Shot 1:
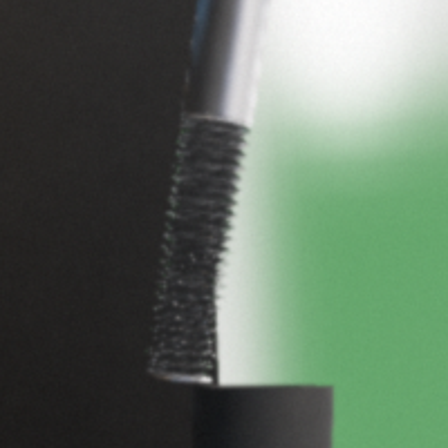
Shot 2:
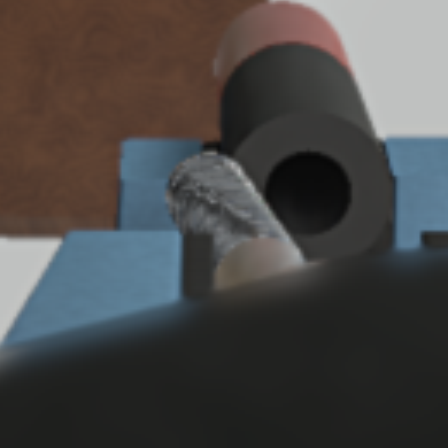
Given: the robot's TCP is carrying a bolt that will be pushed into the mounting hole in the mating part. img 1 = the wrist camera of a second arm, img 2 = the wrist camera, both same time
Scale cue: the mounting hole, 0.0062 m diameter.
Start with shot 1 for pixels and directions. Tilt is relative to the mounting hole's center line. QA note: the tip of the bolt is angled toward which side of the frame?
Left
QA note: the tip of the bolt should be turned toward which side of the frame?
Right
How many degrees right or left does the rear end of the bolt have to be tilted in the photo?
8.7° left.
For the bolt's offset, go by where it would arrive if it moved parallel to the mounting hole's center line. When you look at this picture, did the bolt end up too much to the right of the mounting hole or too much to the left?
left
